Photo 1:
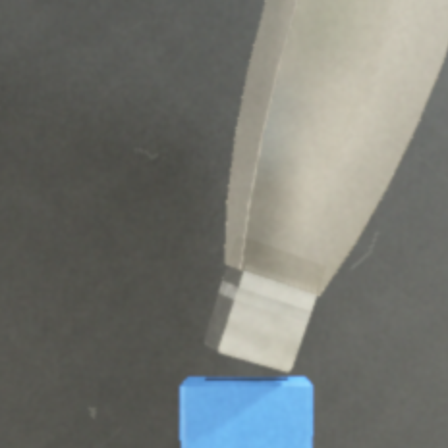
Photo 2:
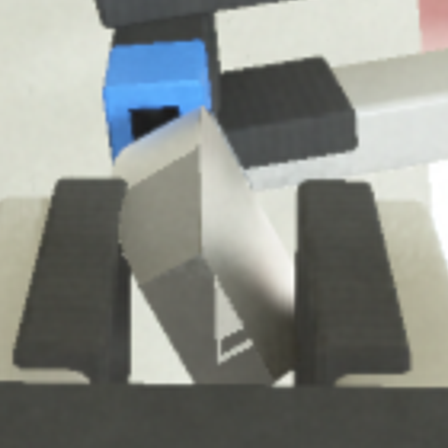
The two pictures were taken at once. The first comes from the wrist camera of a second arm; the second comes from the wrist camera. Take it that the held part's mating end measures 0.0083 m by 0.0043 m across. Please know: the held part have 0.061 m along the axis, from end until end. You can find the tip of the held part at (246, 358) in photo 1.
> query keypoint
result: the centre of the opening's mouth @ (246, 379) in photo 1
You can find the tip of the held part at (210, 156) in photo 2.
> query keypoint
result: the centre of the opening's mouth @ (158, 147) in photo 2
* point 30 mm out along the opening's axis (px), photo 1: (244, 83)
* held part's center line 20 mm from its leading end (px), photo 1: (311, 162)
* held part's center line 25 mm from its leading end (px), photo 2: (209, 209)
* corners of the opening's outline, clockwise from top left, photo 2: (128, 108), (179, 105), (188, 185), (139, 189)
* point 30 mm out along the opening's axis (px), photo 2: (139, 325)
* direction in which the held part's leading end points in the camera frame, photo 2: [0.03, -0.15, 0.99]
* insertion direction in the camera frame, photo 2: [0.05, -0.46, 0.89]
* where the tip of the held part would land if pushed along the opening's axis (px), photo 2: (211, 143)
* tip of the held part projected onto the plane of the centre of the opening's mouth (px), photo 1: (246, 382)

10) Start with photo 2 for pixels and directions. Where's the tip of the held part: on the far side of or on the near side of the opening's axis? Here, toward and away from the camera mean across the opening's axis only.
near side

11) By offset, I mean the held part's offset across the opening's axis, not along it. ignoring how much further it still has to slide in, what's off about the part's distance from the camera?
it's too close

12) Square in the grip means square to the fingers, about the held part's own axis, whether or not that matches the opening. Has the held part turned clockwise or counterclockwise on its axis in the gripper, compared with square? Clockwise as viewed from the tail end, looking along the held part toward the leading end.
counterclockwise

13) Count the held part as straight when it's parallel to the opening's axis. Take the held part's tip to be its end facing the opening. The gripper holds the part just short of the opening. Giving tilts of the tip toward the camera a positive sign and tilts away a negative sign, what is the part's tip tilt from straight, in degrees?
-19°

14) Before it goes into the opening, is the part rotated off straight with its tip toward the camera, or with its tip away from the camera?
It's rotated with its tip away from the camera.

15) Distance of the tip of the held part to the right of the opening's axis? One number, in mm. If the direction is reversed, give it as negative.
5.0

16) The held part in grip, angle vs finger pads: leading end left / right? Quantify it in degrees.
0°

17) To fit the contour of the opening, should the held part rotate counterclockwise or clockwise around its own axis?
clockwise

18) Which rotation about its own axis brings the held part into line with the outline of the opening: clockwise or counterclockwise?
clockwise

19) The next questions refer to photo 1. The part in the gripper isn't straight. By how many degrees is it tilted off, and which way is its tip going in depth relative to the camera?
3°, tip away from the camera

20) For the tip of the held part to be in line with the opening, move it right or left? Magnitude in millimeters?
0.0 mm
